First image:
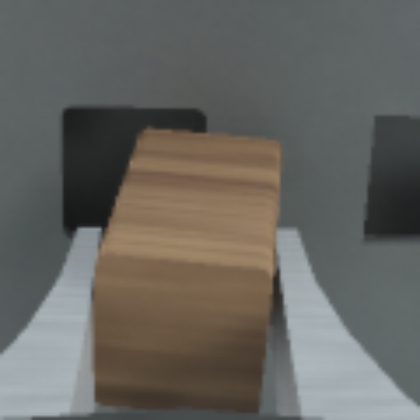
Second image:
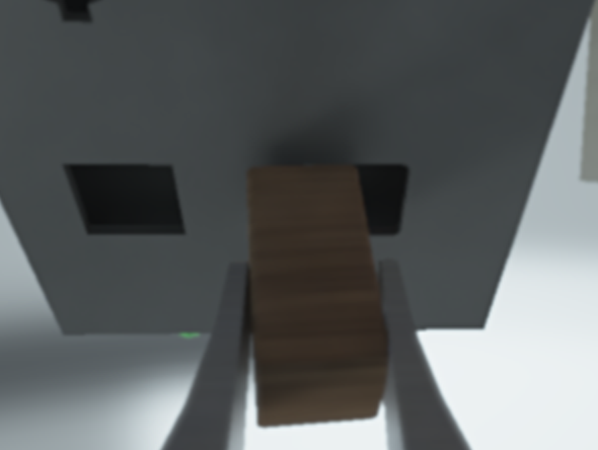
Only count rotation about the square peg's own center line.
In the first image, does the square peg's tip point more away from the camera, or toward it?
Away
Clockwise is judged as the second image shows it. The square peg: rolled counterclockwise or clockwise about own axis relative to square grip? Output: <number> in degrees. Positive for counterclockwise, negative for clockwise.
-3
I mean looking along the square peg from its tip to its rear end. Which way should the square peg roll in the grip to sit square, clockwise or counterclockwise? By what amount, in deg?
3 degrees clockwise
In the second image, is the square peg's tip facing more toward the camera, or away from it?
Away
